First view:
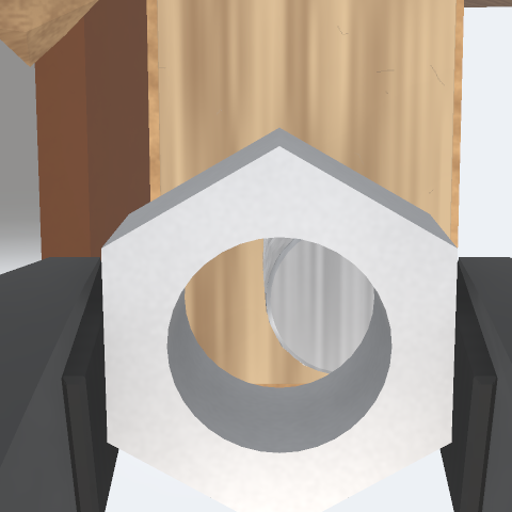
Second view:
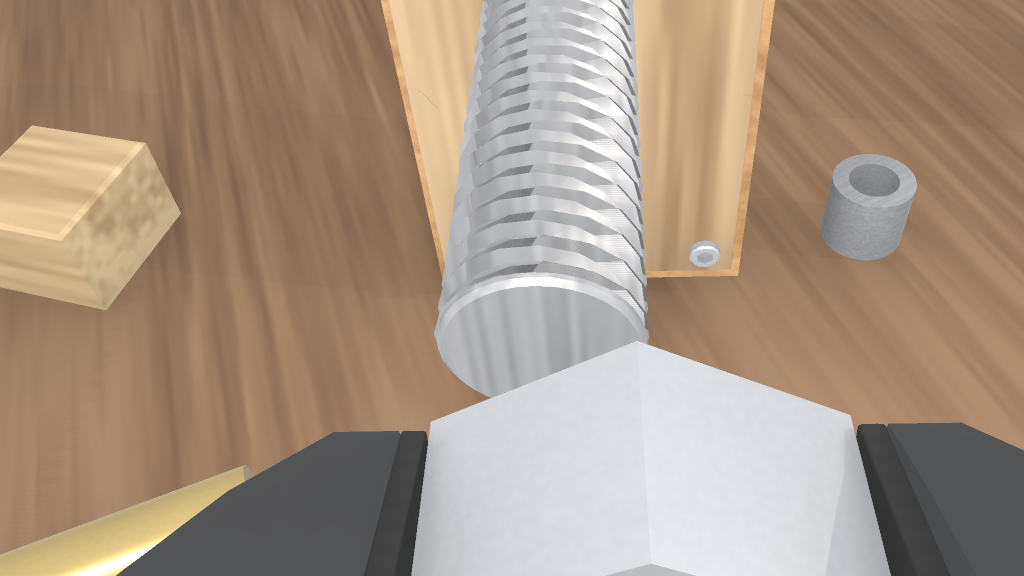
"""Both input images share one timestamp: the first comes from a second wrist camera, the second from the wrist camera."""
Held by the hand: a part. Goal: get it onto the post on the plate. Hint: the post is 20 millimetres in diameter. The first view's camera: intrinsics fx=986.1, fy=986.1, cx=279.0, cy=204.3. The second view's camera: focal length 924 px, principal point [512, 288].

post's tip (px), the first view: [345, 299]
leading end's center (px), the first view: [279, 297]
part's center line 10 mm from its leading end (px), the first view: [279, 324]
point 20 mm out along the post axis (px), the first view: [362, 346]
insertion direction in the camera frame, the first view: [-0.02, -0.14, 0.99]
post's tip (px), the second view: [541, 351]
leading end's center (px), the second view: [635, 479]
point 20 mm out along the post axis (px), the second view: [531, 559]
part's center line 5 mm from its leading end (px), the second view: [638, 533]
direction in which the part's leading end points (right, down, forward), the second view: [0.04, -0.73, 0.69]
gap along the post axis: 11.3 mm
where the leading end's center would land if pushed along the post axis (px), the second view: [631, 371]
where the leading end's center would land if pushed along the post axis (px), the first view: [277, 275]
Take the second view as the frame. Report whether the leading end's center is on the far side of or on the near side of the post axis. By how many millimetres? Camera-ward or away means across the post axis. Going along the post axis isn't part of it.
2.7 mm to the far side
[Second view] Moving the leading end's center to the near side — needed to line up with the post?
yes
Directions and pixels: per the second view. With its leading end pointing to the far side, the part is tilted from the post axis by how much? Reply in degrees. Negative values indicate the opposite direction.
+2
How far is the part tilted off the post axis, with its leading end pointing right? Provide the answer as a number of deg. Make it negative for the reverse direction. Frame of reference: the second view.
-1
